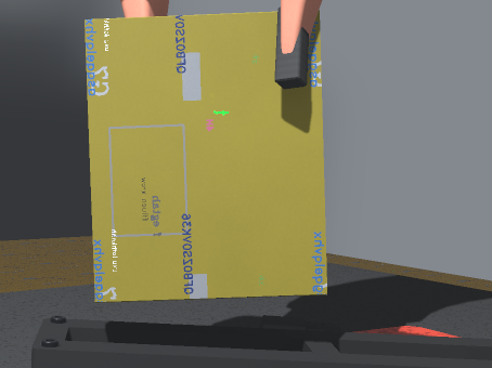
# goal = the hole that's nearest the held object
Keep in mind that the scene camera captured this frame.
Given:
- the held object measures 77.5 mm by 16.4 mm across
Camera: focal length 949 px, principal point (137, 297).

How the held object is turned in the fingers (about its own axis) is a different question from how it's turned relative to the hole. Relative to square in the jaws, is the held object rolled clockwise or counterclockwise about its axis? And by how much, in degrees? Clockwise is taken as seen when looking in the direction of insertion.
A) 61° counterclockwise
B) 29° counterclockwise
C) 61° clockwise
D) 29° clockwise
B
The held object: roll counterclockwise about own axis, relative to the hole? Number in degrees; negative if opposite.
-2
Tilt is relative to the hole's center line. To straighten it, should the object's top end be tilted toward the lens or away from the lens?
Toward the lens, 8 degrees.
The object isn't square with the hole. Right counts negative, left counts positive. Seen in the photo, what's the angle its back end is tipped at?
5°
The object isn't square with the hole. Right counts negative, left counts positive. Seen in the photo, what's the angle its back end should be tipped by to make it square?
-5°
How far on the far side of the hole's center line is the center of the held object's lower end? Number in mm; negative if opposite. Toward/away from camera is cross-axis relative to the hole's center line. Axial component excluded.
5.2
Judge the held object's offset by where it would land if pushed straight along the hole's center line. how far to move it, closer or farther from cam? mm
closer, 5.2 mm
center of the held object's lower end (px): (209, 297)
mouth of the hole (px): (187, 339)
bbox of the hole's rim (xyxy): [64, 327, 312, 352]
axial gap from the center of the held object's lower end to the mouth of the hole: 13.8 mm
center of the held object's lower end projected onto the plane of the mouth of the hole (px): (207, 337)
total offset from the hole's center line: 8.5 mm
